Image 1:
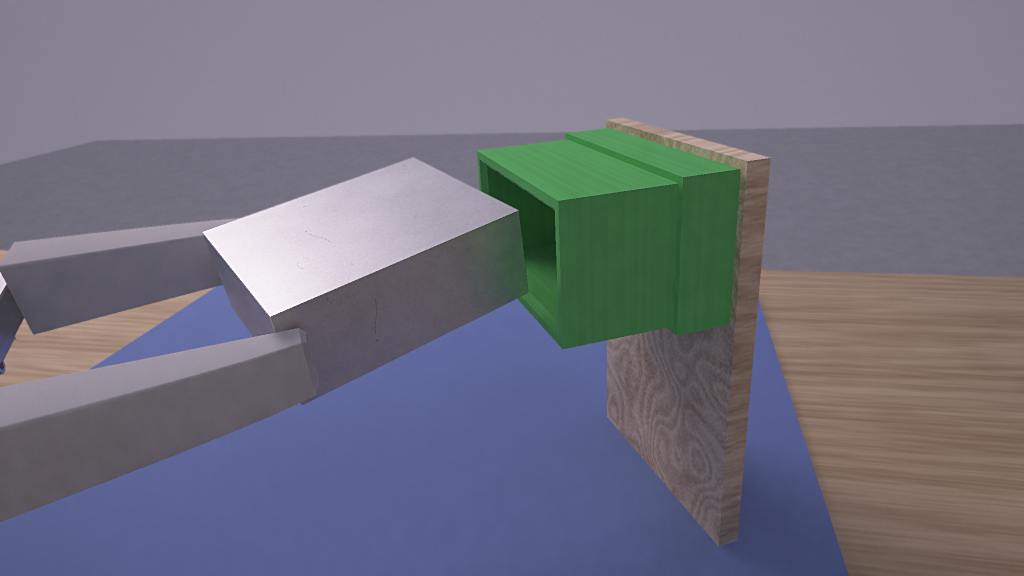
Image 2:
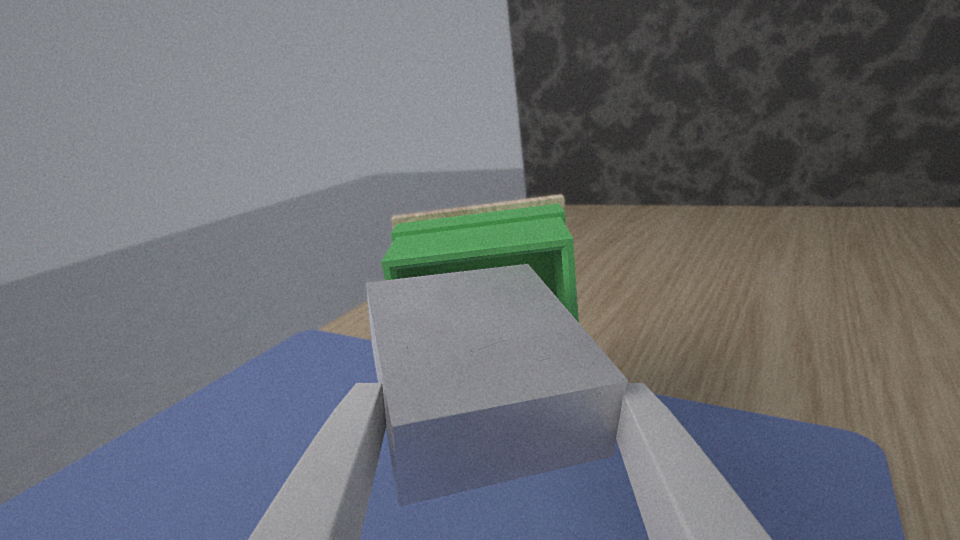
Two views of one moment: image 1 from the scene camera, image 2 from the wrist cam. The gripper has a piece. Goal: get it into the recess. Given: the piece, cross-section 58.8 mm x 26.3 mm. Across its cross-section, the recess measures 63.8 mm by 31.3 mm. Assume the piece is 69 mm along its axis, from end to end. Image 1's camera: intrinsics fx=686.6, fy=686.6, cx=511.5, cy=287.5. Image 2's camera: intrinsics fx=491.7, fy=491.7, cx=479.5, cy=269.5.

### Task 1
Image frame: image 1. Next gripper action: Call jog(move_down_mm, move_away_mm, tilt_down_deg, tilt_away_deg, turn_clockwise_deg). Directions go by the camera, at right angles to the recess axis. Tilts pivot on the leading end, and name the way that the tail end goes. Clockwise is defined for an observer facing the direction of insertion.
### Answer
jog(7.4, -9.6, -13, 13, -7)
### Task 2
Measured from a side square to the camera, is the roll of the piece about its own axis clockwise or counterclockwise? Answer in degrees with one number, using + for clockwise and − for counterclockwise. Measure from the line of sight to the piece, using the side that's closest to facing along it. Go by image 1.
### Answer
29.0
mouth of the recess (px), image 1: (514, 238)
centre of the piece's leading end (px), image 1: (467, 220)
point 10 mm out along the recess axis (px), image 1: (482, 243)
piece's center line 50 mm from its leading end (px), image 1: (315, 283)
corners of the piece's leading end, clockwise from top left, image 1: (413, 157), (519, 210), (529, 292), (428, 228)
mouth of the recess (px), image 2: (483, 299)
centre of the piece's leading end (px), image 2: (450, 304)
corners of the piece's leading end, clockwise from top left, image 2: (365, 282), (527, 263), (523, 323), (372, 346)
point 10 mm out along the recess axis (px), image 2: (482, 309)
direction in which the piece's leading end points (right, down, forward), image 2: [-0.28, -0.43, 0.86]
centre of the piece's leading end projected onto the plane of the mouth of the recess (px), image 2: (452, 292)
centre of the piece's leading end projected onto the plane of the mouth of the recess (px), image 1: (502, 215)
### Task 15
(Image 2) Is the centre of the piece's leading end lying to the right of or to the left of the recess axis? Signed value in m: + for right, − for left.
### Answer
-0.0120
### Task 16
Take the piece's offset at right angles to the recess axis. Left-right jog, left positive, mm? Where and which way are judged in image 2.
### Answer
-12.0 mm
